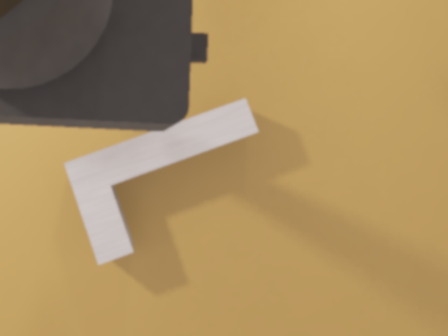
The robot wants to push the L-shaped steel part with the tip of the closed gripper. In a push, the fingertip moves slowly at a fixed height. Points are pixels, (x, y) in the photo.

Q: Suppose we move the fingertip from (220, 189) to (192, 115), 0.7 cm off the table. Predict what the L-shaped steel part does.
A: It slides, and turns counterclockwise by about 25° (seen from above).
